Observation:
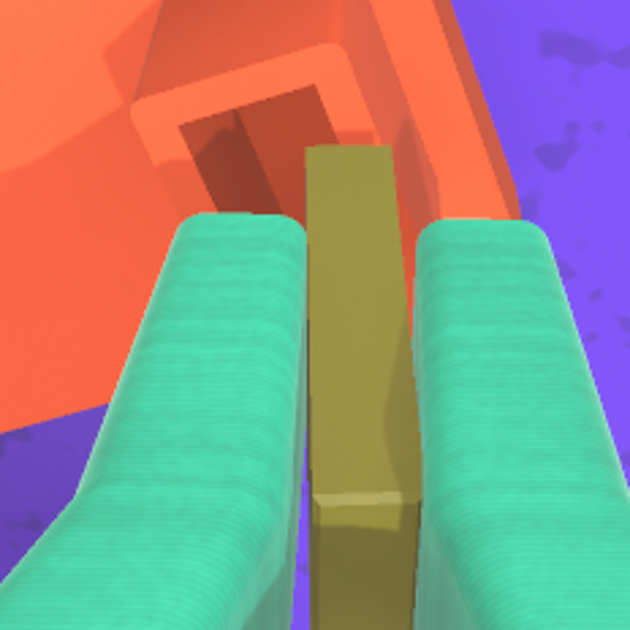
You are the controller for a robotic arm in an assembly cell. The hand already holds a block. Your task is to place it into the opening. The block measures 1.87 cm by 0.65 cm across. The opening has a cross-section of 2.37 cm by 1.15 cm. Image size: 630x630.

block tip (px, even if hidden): (346, 232)
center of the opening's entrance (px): (297, 222)
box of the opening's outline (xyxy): [177, 83, 408, 348]
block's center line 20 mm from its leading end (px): (357, 439)
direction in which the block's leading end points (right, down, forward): [-0.07, -0.53, 0.84]
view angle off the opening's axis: 36 degrees
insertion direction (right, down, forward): [-0.02, -0.42, 0.91]
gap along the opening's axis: 2.9 mm
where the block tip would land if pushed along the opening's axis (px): (346, 211)

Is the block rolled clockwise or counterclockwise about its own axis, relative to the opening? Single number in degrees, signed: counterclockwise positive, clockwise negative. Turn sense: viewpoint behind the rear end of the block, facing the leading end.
-20

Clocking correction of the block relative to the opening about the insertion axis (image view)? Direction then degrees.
CCW 20 deg

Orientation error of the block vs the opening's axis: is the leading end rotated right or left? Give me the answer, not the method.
left

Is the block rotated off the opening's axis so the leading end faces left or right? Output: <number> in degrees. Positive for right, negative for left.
-3

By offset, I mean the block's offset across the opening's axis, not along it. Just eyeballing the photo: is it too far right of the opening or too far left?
It's too far right.

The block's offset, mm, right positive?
4.0 mm

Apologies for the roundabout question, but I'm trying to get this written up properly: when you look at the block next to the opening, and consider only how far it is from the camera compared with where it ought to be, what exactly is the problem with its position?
It's too close to the camera

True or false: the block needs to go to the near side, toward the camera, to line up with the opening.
False

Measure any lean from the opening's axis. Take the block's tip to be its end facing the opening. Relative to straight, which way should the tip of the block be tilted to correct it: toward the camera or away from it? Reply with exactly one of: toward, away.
away

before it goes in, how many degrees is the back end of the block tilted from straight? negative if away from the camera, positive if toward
-7°

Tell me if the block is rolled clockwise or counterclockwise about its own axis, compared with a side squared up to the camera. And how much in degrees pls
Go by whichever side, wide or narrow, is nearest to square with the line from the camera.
clockwise, 3 degrees
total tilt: 8 degrees
